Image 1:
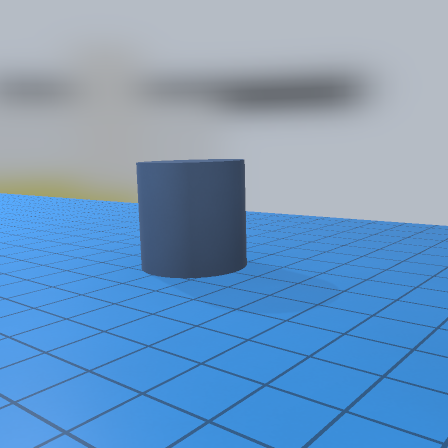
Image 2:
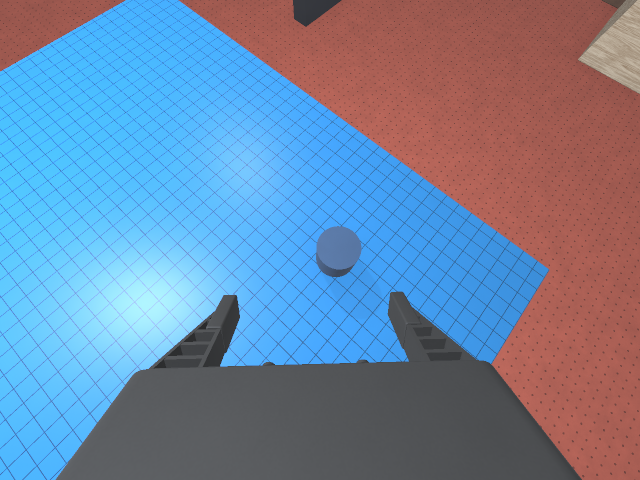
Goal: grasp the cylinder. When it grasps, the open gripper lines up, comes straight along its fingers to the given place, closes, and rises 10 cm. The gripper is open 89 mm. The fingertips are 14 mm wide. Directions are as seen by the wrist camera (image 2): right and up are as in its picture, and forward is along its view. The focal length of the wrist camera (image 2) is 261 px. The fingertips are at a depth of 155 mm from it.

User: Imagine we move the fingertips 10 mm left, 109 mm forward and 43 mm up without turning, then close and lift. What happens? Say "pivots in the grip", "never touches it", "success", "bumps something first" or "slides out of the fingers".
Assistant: bumps something first
